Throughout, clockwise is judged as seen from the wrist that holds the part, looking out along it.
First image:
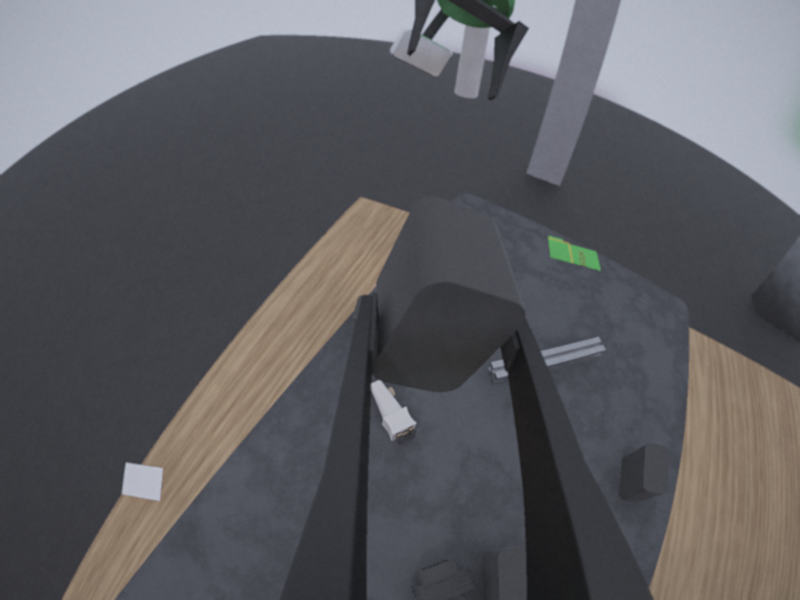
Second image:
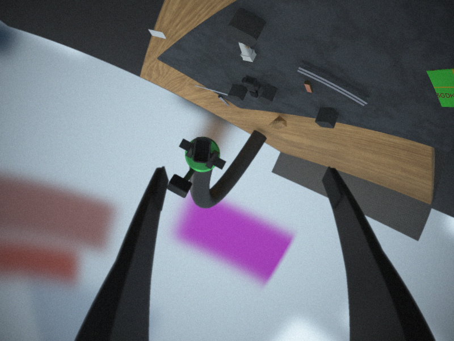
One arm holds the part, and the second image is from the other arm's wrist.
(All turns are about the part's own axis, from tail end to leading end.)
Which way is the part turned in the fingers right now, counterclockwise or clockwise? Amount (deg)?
clockwise, 22°
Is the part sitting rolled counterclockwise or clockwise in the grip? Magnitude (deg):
clockwise, 22°
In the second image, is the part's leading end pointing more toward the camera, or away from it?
toward
